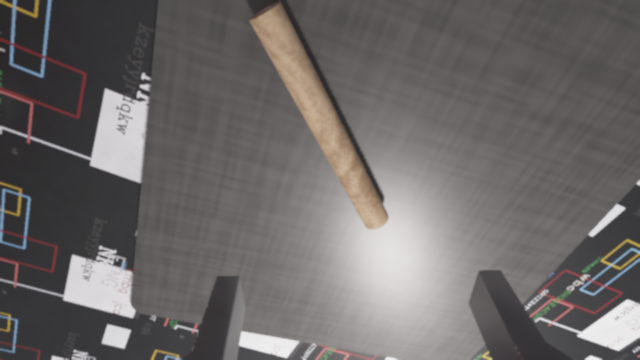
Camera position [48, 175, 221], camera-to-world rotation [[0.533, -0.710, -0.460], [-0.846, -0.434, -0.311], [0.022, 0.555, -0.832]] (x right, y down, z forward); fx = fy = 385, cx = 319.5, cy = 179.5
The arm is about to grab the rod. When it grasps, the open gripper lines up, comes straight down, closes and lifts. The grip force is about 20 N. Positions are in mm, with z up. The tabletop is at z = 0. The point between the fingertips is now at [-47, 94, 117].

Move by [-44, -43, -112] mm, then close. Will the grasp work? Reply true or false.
false
